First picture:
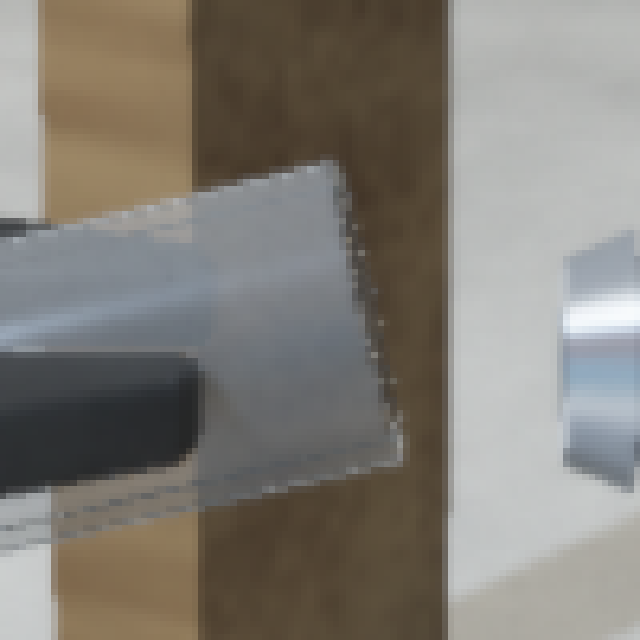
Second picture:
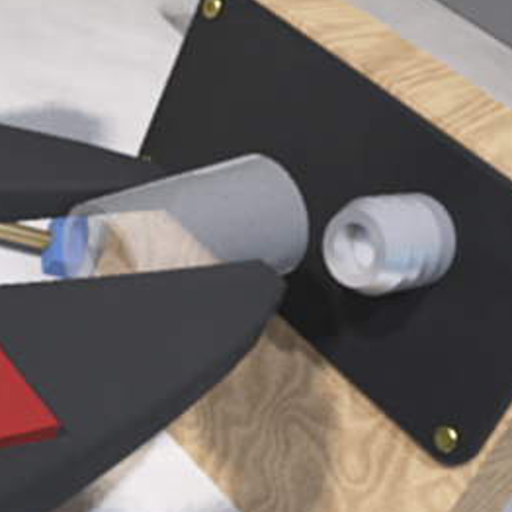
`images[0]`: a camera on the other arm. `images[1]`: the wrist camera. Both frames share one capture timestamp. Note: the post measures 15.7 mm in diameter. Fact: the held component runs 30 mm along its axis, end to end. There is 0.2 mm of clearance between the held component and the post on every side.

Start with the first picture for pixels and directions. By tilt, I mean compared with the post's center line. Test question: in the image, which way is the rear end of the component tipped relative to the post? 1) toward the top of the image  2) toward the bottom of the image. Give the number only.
2

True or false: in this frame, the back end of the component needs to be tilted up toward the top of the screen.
True

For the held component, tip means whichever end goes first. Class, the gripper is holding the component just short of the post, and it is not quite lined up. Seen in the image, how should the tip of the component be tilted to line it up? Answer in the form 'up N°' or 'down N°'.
down 13°

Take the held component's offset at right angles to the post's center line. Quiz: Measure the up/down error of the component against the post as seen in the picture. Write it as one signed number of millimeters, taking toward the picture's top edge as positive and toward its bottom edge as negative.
+3.1 mm

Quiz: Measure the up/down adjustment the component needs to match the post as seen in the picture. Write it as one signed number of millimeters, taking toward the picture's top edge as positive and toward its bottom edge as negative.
-3.1 mm

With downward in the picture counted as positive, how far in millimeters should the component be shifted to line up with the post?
+3.1 mm

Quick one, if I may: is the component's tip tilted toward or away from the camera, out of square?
Toward

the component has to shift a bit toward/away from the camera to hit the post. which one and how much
toward, 9.5 mm

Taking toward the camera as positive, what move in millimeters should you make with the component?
9.5 mm

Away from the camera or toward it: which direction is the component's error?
Away from the camera.
